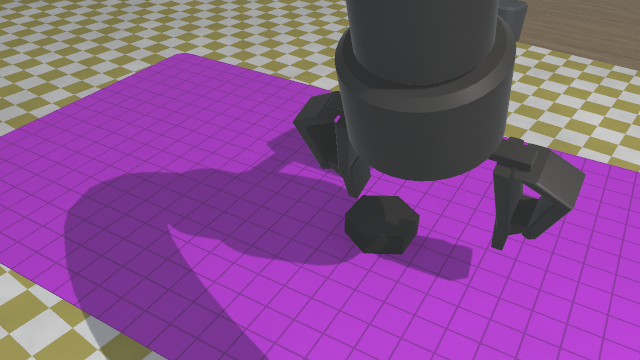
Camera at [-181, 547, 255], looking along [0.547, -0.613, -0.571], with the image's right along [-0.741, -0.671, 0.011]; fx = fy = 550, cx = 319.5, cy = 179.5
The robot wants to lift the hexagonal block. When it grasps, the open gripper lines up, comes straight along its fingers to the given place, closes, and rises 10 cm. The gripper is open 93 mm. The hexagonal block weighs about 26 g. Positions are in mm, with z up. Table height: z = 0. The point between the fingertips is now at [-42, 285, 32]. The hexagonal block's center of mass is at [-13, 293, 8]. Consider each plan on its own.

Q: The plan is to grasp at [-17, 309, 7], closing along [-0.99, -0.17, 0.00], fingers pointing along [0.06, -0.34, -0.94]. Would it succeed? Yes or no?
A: Yes

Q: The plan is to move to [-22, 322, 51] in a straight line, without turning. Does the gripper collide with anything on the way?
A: No.

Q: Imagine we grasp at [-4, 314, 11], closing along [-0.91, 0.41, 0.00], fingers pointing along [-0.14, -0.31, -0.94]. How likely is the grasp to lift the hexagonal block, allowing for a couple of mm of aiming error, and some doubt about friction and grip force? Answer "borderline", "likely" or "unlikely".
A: borderline

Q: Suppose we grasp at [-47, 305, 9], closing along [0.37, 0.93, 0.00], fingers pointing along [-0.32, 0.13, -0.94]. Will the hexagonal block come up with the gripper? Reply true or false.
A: false

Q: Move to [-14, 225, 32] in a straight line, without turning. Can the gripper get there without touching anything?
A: Yes

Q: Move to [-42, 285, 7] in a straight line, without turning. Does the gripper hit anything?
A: Yes

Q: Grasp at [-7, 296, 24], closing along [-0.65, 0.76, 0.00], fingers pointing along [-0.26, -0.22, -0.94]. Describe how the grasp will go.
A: The fingers miss it, and close on air.

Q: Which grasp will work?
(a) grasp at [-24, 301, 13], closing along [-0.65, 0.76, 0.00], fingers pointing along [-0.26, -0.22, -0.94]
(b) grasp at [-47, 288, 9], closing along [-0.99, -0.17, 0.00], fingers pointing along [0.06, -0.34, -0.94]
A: (a)

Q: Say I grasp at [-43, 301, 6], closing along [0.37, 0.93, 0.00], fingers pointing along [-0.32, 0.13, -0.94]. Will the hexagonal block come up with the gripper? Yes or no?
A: No

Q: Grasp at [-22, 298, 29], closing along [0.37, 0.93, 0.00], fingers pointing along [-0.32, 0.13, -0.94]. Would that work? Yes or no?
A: No

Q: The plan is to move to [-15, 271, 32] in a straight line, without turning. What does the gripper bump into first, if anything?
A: Nothing
